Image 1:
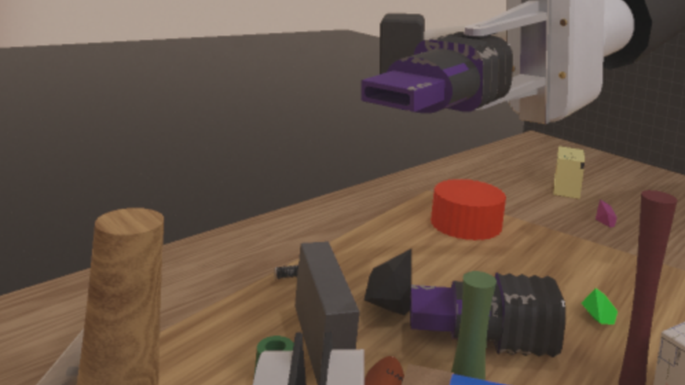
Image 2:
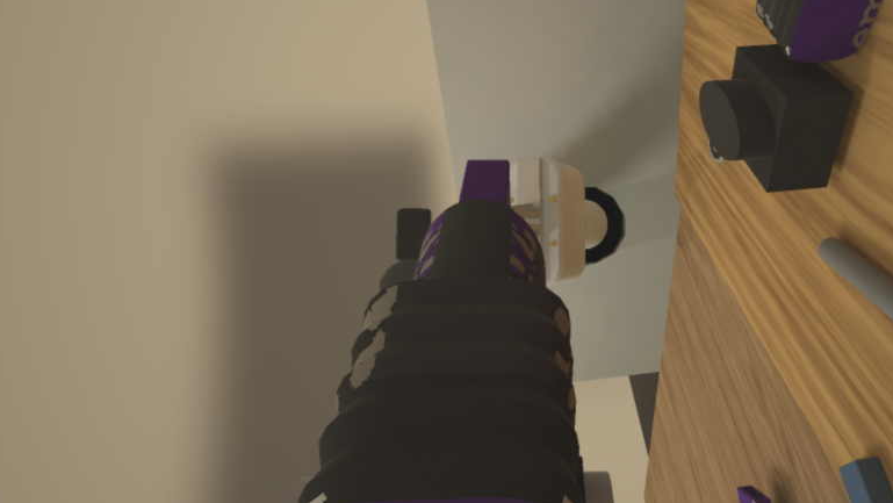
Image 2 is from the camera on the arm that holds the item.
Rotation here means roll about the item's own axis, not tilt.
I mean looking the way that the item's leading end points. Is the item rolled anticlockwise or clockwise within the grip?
Anticlockwise
